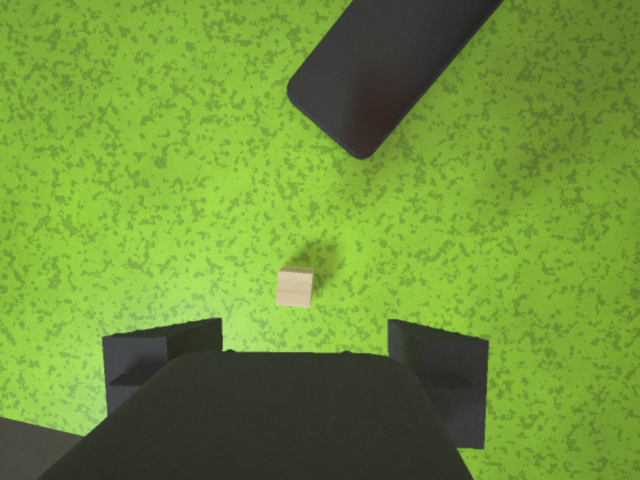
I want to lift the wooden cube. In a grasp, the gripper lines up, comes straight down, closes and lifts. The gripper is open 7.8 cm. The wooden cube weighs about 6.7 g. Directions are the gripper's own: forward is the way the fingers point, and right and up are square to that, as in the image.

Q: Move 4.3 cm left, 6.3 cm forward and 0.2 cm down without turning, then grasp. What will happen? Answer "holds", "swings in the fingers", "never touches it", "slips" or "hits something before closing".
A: hits something before closing
